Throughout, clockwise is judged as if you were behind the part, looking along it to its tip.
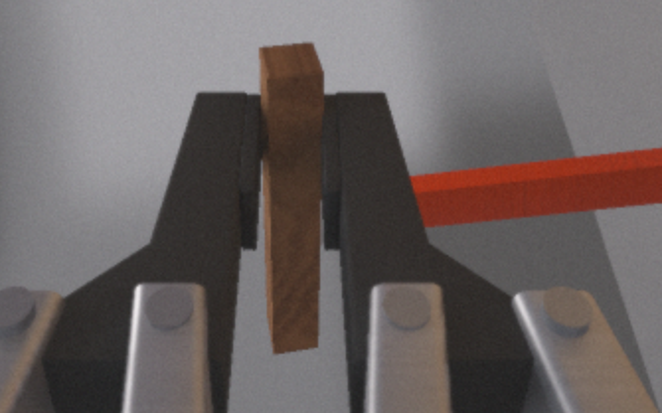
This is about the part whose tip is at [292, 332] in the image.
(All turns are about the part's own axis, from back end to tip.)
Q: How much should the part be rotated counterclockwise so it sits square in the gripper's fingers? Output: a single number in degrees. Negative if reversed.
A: -10.3

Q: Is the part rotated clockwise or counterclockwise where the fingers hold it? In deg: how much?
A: counterclockwise, 10.3°
